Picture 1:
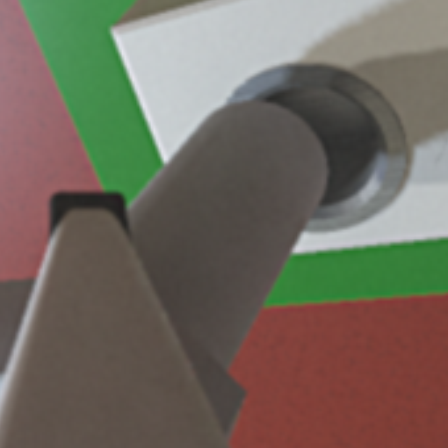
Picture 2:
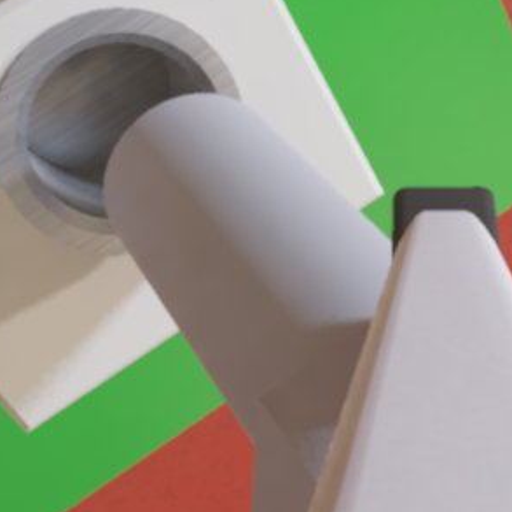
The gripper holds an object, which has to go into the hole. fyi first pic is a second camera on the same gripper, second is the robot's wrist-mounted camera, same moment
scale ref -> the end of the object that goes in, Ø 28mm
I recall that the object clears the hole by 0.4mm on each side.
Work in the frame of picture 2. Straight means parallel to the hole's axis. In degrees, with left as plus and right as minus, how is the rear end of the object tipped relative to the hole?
-3°
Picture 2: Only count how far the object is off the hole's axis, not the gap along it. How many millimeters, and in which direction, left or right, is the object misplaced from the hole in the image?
7.1 mm, right
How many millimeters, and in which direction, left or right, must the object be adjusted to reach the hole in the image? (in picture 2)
7.1 mm, left
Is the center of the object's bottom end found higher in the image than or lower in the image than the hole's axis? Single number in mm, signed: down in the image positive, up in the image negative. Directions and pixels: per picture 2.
3.5
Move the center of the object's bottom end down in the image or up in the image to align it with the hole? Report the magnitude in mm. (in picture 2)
up, 3.5 mm
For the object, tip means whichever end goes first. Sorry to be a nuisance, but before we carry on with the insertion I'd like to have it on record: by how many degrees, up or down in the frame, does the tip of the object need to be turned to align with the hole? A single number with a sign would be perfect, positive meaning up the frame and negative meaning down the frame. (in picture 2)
-4°
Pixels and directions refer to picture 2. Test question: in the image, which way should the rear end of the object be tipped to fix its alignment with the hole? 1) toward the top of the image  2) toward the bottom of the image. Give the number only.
1
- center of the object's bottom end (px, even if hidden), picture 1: [257, 164]
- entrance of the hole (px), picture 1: [305, 154]
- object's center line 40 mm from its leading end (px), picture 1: [185, 269]
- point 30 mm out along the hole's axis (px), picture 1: [268, 235]
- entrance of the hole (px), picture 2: [123, 137]
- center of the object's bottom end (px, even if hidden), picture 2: [193, 179]
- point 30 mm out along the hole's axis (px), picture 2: [173, 205]
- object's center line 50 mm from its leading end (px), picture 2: [330, 345]
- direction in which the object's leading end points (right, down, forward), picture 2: [-0.46, -0.49, 0.74]
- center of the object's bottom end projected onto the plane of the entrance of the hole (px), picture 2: [170, 152]
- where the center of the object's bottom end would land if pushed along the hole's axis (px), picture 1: [274, 132]
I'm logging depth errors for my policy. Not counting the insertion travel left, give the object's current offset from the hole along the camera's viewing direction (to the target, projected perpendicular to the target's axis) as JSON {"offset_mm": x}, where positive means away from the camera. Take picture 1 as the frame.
{"offset_mm": -1.9}
